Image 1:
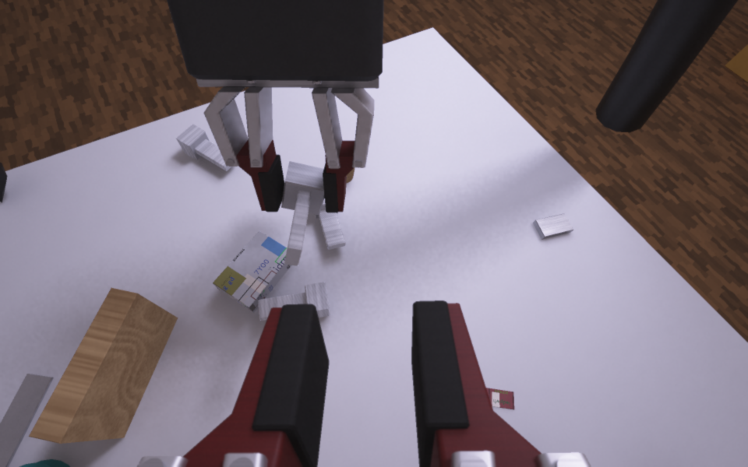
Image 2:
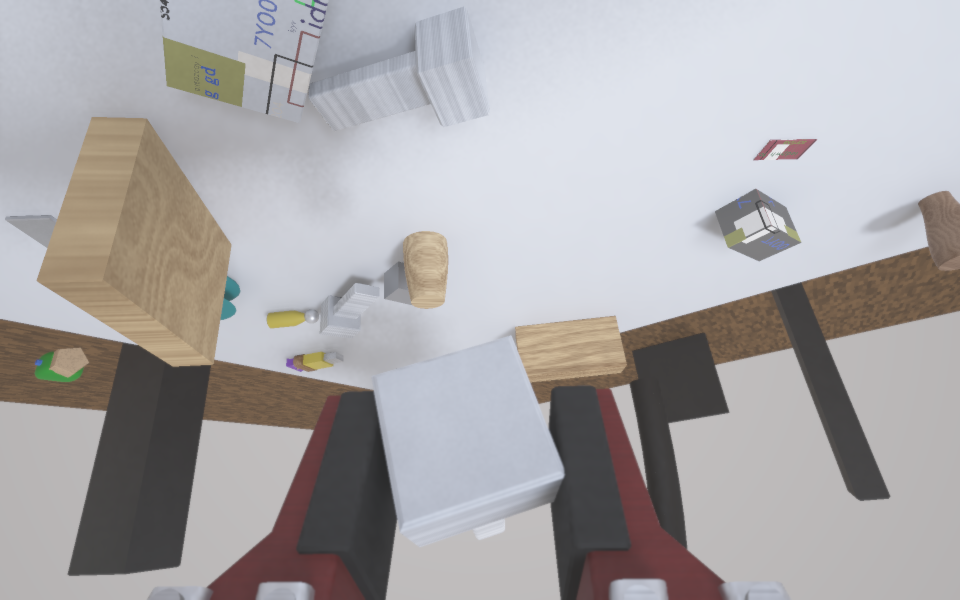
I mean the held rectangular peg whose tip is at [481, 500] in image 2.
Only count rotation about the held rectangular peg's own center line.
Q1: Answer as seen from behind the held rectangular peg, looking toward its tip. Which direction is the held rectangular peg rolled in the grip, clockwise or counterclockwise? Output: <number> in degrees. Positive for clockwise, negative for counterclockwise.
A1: -16

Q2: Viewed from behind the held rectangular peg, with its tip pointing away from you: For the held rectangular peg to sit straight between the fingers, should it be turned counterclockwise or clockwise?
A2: Clockwise
